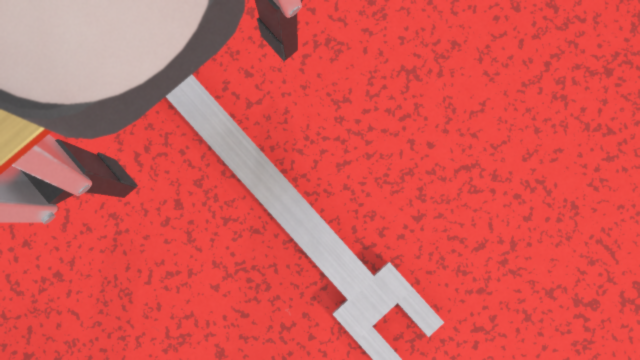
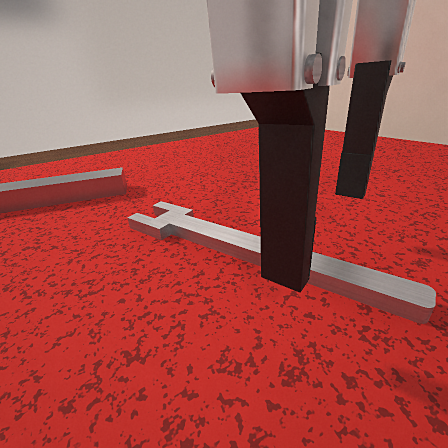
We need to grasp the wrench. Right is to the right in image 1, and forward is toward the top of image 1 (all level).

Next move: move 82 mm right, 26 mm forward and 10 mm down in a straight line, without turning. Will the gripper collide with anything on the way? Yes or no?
No
